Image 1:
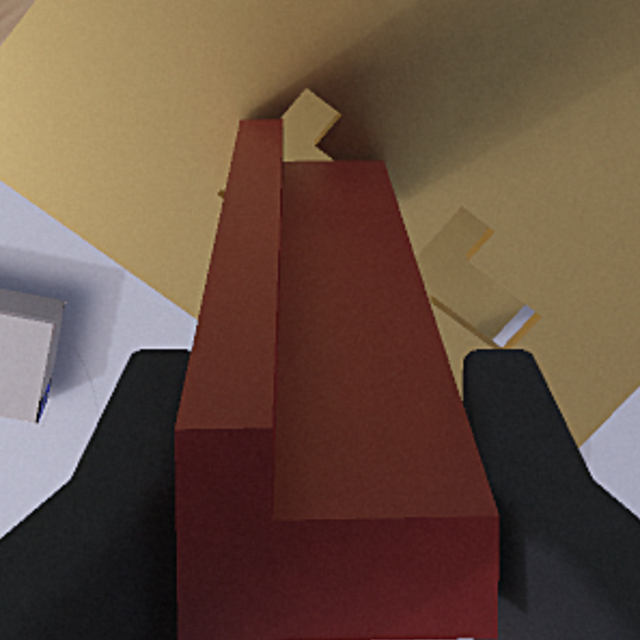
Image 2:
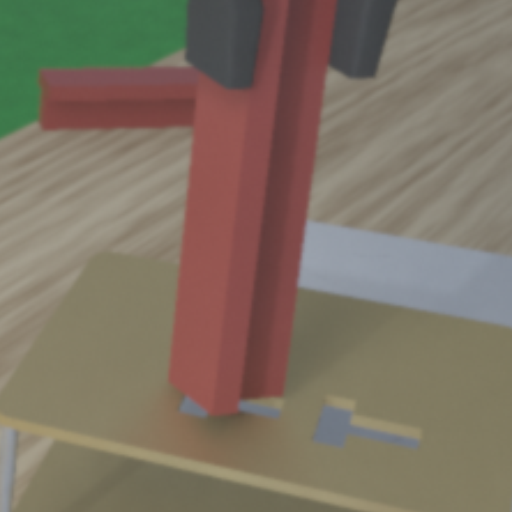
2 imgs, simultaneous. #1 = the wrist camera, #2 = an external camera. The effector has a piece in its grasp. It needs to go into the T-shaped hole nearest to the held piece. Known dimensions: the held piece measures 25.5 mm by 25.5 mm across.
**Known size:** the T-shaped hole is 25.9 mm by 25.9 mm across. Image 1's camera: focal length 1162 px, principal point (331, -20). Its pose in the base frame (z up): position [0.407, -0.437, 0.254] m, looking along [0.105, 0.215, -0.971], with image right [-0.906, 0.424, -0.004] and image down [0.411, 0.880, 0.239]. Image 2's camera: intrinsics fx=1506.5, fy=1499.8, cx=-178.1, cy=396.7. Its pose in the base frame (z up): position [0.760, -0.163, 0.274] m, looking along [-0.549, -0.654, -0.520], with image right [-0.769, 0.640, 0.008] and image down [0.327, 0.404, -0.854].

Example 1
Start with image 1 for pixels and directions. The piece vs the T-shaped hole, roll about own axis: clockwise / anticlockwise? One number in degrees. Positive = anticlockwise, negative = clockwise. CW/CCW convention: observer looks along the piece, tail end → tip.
39
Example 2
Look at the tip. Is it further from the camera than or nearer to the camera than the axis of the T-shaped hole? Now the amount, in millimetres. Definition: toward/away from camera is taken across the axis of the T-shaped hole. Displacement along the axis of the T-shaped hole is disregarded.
0 mm
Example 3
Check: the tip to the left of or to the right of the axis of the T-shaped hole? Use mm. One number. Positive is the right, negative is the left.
-1
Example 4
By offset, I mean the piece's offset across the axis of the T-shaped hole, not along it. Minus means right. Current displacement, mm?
1 mm
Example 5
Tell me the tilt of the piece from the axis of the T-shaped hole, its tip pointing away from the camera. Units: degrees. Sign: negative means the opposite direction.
9
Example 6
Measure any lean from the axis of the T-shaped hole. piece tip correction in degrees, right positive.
2
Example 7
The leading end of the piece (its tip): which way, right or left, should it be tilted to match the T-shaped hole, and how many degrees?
Right, 2°
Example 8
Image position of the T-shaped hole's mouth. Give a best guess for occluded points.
(317, 184)
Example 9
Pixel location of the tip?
(312, 189)
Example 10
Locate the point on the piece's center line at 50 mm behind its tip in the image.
(319, 288)
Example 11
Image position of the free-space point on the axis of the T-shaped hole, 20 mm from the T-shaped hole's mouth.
(315, 234)
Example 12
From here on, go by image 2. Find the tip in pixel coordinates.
(231, 393)
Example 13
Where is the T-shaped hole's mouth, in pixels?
(233, 398)
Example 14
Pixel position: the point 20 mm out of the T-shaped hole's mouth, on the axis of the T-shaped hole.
(244, 335)
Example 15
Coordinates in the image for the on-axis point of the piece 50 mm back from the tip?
(252, 217)
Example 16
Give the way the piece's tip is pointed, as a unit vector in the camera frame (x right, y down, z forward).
[-0.01, 0.92, 0.38]
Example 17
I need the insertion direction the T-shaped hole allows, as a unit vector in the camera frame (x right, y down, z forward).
[-0.01, 0.85, 0.52]
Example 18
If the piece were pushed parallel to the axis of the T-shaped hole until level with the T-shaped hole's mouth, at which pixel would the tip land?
(230, 399)
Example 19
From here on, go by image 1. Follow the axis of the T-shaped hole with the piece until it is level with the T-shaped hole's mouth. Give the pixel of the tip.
(312, 184)
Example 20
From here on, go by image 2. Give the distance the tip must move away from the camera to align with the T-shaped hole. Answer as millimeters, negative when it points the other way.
1
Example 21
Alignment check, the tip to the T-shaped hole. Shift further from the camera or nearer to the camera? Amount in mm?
Further, 1 mm
